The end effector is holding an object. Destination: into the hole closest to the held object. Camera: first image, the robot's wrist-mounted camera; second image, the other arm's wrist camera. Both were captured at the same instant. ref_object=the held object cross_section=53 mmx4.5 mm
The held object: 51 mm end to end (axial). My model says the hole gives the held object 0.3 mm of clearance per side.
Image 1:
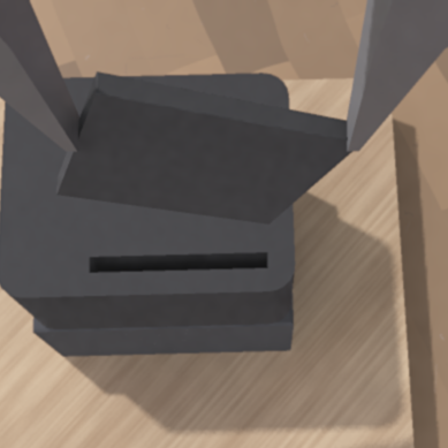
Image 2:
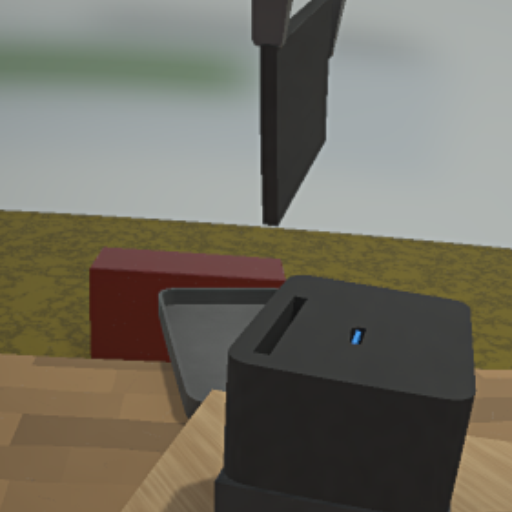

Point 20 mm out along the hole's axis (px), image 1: [170, 240]
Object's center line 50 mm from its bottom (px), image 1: [236, 111]
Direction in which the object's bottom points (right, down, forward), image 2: [-0.09, 0.76, 0.64]
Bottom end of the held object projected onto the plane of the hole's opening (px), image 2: [281, 324]
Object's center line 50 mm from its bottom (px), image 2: [300, 19]
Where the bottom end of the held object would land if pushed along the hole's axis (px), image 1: [187, 262]
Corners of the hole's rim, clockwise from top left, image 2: [294, 296], [308, 298], [269, 355], [252, 352]
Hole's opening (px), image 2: [283, 322]
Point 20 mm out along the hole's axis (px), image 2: [289, 263]
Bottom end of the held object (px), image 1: [167, 202]
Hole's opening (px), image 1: [178, 262]
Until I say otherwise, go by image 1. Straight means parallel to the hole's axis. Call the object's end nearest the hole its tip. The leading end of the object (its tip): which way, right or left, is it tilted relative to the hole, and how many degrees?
Left, 20.3°
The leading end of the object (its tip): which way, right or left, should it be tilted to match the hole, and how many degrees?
Right, 20.3°
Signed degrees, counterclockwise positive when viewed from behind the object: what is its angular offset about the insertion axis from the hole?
-1.5
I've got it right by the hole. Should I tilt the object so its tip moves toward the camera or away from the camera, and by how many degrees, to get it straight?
Tip toward the camera, 7.9°
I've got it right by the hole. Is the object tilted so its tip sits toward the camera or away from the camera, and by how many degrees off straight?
Tip away from the camera, 7.9°
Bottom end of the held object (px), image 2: [297, 178]
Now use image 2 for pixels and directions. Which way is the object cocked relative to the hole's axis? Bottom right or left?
Right
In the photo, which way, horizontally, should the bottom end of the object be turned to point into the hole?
Left
